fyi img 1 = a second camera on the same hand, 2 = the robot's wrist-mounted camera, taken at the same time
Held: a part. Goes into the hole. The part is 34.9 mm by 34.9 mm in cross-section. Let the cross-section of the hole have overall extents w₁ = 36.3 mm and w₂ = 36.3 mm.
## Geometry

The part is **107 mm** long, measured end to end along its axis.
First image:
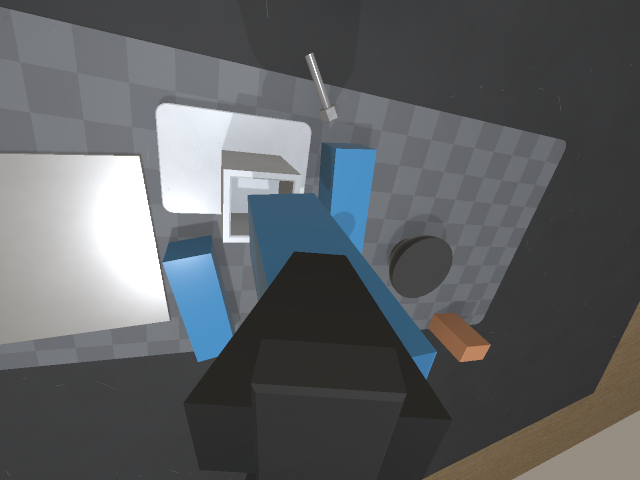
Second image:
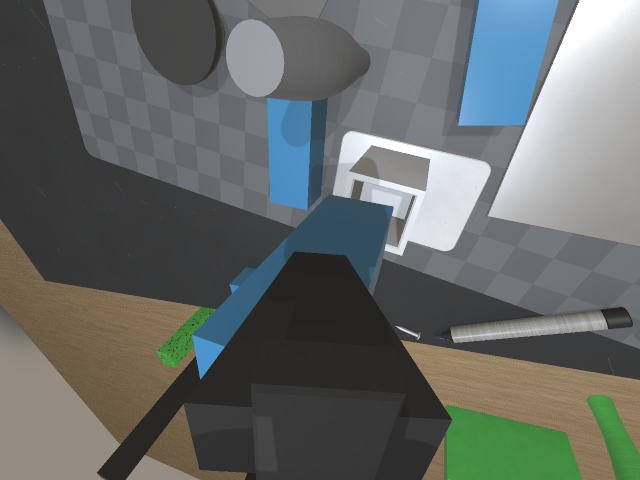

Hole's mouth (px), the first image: [262, 209]
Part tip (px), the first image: [281, 224]
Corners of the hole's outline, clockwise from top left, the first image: [231, 177], [293, 181], [288, 236], [230, 236]
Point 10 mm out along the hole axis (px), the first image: [264, 214]
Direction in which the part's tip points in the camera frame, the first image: [-0.29, -0.48, 0.83]
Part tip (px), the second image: [355, 229]
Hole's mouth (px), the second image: [376, 215]
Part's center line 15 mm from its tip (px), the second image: [349, 241]
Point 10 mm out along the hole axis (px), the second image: [373, 222]
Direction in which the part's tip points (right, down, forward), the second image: [0.32, -0.43, 0.84]
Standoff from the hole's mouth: 24 mm
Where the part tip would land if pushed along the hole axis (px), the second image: [365, 212]
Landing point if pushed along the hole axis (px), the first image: [273, 209]

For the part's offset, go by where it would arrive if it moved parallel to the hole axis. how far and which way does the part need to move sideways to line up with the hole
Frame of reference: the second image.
7 mm right

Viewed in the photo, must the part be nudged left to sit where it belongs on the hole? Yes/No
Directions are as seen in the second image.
No

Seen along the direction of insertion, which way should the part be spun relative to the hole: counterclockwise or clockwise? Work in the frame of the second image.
It should be spun clockwise.

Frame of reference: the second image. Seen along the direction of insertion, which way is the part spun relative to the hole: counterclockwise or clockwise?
It's spun counterclockwise.

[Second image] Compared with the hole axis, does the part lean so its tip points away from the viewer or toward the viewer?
Away

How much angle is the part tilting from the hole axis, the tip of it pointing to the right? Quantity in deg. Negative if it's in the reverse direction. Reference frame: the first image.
2

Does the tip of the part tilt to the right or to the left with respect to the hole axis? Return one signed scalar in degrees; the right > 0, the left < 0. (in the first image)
2
